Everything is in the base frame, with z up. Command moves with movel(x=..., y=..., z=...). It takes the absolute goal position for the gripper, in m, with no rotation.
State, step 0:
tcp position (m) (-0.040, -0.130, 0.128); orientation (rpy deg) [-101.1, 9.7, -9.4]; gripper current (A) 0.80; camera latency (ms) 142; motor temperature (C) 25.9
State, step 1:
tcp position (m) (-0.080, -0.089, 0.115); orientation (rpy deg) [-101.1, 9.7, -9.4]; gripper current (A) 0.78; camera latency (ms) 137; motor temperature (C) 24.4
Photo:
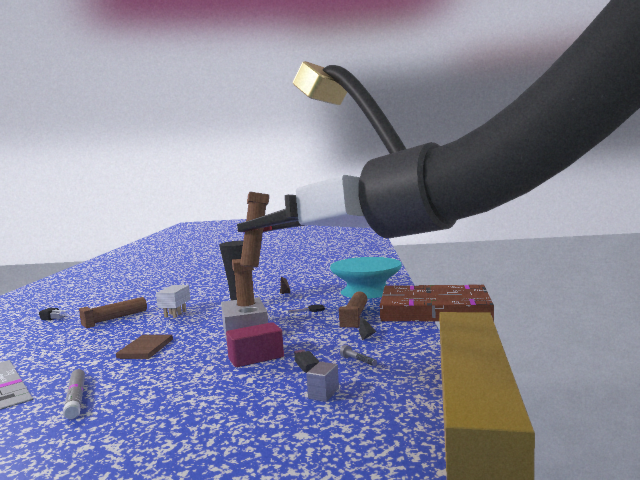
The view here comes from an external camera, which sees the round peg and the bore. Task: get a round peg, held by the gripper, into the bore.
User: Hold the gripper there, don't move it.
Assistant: movel(x=-0.080, y=-0.089, z=0.115)

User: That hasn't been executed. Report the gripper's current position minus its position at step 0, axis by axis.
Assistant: (-0.040, 0.041, -0.013)

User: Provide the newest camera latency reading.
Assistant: 137 ms

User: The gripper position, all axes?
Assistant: (-0.080, -0.089, 0.115)
